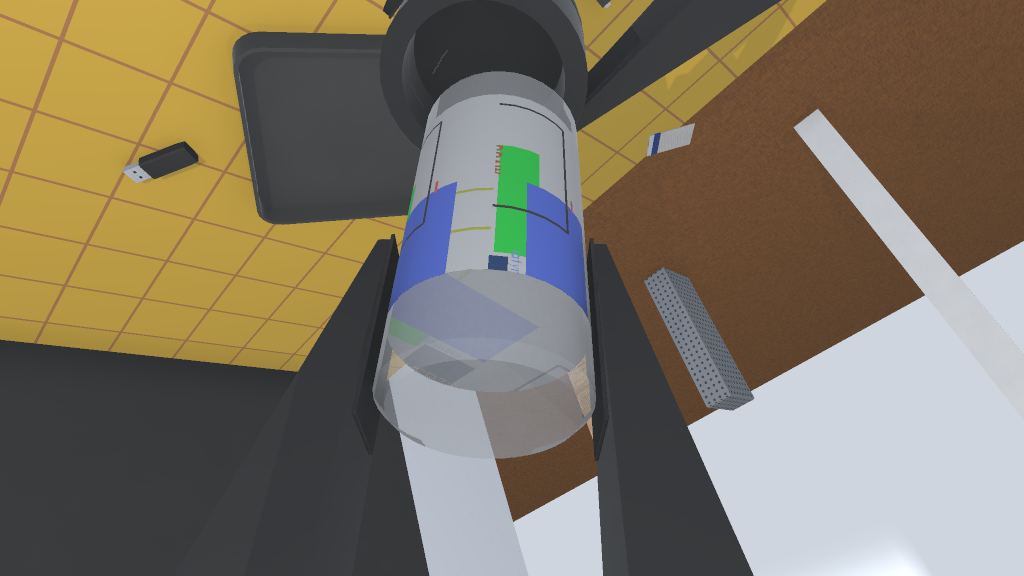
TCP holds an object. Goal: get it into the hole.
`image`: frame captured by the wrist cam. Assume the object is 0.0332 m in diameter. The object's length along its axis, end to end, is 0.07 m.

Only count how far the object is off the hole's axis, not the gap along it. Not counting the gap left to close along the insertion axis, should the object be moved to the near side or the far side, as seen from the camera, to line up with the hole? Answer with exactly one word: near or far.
near
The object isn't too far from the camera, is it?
Yes, it is.
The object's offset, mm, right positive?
6 mm
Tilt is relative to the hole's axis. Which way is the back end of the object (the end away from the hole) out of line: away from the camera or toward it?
Away from the camera
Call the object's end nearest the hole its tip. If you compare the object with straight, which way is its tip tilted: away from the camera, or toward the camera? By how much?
Toward the camera, 7 degrees
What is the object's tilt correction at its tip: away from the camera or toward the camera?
The tip needs 7° away from the camera.
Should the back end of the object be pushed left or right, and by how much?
Left, 2°
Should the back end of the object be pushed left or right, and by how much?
Left, 2°
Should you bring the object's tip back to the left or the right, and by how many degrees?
The right, 2°
